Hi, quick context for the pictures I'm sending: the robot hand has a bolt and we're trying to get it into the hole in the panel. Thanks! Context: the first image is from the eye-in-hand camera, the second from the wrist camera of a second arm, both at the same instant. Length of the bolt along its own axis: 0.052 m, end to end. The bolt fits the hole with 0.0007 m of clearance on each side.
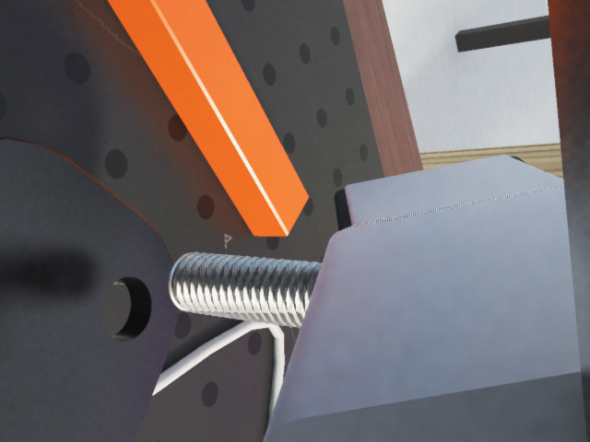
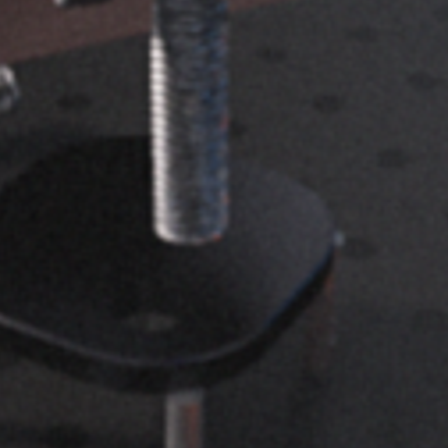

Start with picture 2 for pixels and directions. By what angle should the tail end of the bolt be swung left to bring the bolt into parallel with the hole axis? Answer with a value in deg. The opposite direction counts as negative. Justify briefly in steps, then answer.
Tip at (191, 226)
30 mm back along its center line: (190, 27)
If it were straight, that would be at (197, 33)
The difference has a component of 7.4 px left
At about 7.8 px/mm, that's 7.4 / 7.8 = 0.9 mm
Its tail end leans asin(0.9 / 30) = 2° that way, so its tip points right
Final answer: -2

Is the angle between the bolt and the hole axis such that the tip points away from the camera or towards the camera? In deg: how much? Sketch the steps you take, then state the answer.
Tip at (191, 226)
30 mm back along its center line: (190, 27)
If it were straight, that would be at (197, 33)
The difference has a component of 6.0 px away from the camera
At about 3.62 px/mm, that's 6.0 / 3.62 = 1.7 mm
Its tail end leans asin(1.7 / 30) = 3° that way, so its tip points towards the camera
Final answer: 3 deg towards

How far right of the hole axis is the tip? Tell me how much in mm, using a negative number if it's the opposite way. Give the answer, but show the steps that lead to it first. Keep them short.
Tip at (191, 226), hole at (150, 305)
Gap along the axis ≈ 14.0 mm
Pushed straight in, it lands at (188, 308)
Its miss has a component of 38.1 px right
Scale that way ≈ 7.06 px/mm
Offset = 38.1 / 7.06 = 5.4 mm
Final answer: 5.4

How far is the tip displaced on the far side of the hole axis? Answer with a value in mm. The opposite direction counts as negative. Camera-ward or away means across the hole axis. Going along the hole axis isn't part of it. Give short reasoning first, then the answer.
Picture 2: tip at (191, 226), hole at (150, 305)
Picture 1: tip at (188, 281), hole at (128, 308)
Let g be the gap along the axis, d the offset away from picture 2's camera, and s the offset to the right in picture 2
s ≈ 5.4 mm
In picture 2 it looks 10.9 mm out along the axis: 0.8 g + 0.59 d - 0.01 s = 10.9
In picture 1 it looks 9.1 mm out along the axis: 0.67 g - 0.73 d - 0.12 s = 9.1
Solving: g = 14.0 mm, d = -0.5 mm
Final answer: -0.5

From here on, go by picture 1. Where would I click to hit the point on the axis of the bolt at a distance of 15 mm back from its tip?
(257, 289)

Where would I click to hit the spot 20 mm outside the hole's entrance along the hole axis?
(213, 317)

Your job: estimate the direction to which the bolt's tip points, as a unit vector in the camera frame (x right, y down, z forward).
[-0.80, -0.02, 0.60]

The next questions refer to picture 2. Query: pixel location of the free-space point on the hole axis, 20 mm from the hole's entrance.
(152, 186)

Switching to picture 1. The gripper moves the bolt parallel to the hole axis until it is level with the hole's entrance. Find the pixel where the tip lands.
(130, 278)

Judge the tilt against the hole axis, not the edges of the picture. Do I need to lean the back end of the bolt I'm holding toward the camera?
No.

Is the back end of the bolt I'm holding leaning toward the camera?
Yes.

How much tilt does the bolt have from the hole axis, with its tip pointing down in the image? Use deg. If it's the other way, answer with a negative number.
-2

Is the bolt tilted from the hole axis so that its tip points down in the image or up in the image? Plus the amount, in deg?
2 deg up

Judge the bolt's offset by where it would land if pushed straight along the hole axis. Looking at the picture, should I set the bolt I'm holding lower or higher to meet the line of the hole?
lower

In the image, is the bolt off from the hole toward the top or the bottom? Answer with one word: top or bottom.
top
